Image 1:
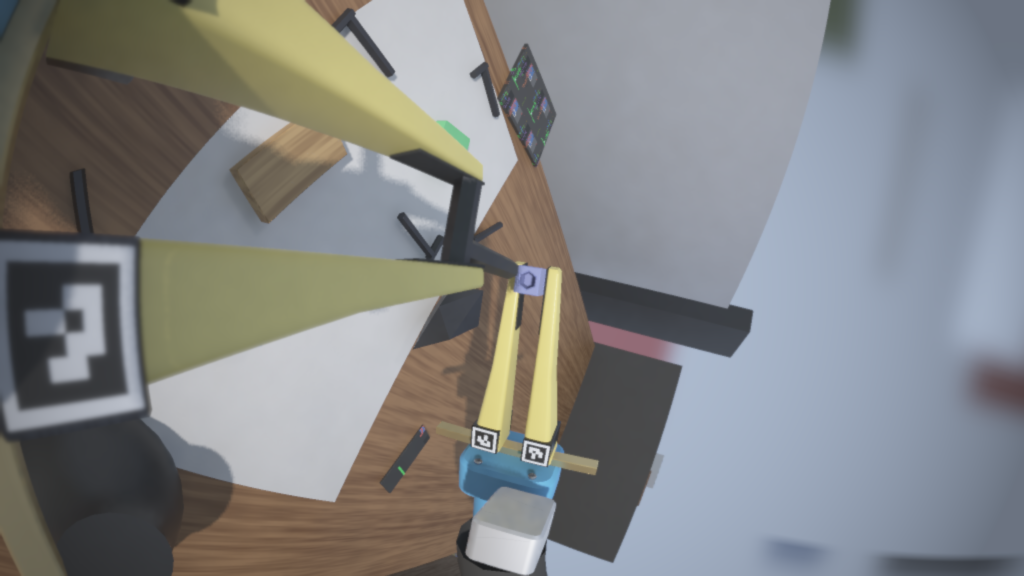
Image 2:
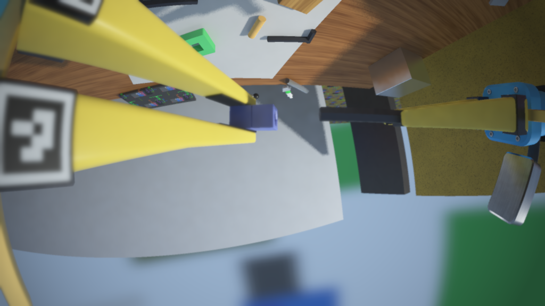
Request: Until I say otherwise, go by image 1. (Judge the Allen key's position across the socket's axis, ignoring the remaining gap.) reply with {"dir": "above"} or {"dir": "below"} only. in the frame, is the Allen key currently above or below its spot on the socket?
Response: {"dir": "above"}

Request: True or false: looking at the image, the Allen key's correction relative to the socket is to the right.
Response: True

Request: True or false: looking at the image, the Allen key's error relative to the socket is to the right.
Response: False

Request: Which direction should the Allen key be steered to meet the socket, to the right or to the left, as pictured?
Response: It should be steered to the right.

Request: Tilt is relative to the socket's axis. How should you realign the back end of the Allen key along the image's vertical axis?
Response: Tilt it down
